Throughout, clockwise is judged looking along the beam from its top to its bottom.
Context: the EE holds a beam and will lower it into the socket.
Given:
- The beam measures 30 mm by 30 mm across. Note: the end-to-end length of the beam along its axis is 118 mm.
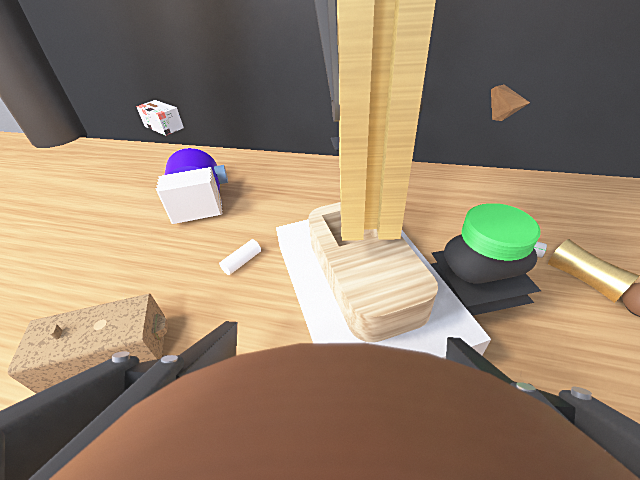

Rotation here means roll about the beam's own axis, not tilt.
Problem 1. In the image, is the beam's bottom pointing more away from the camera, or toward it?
Away

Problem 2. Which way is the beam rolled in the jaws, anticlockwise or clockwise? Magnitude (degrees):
5 degrees clockwise
